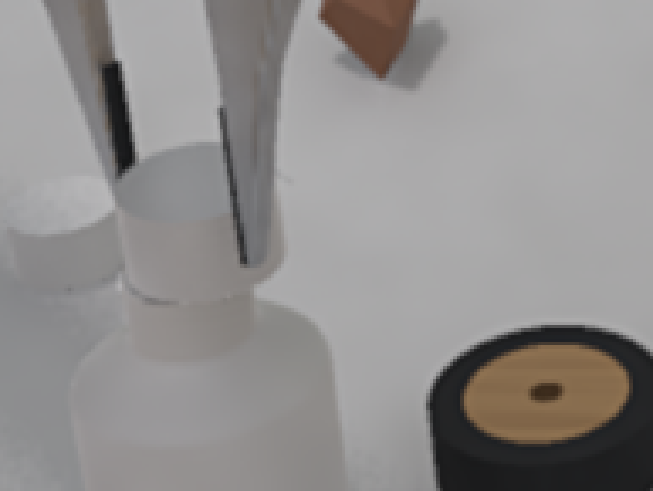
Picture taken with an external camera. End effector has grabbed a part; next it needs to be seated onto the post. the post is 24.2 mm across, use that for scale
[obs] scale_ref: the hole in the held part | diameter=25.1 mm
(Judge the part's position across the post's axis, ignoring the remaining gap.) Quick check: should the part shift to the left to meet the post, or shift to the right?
It should shift to the left.
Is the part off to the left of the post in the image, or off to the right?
It's off to the right.
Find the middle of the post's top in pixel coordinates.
(184, 267)
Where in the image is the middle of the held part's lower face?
(207, 261)
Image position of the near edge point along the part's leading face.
(214, 302)
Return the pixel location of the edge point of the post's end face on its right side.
(246, 255)
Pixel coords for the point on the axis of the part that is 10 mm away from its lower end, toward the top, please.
(200, 216)
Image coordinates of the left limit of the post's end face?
(121, 279)
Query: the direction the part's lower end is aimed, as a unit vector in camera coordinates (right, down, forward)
[0.04, 0.92, 0.40]
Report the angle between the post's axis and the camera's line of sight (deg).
59°
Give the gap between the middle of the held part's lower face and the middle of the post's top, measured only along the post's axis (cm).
0.13 cm
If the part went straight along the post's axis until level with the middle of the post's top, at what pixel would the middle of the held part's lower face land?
(208, 267)
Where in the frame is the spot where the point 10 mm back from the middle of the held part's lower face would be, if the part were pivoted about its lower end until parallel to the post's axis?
(200, 216)
